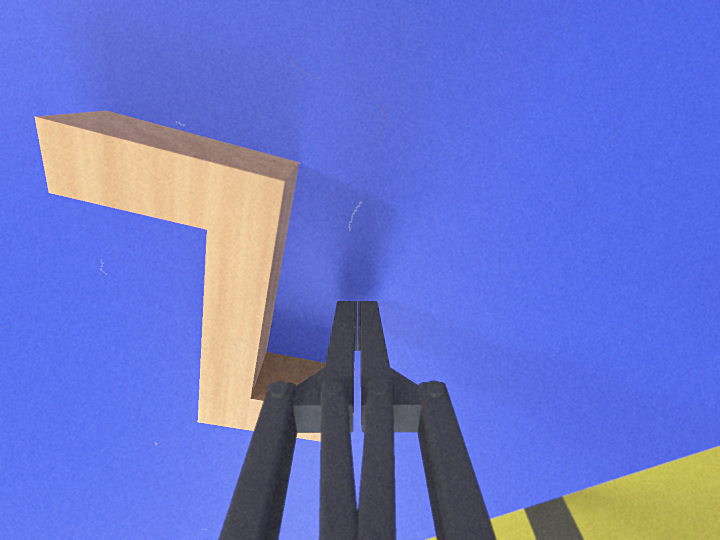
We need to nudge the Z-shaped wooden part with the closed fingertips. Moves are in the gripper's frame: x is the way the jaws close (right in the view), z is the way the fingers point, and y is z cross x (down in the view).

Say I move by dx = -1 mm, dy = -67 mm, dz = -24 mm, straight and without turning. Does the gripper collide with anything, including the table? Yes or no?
No

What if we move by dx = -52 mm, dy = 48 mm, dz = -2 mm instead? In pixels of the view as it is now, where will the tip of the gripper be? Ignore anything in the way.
(246, 399)

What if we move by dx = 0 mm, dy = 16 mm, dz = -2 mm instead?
(357, 345)
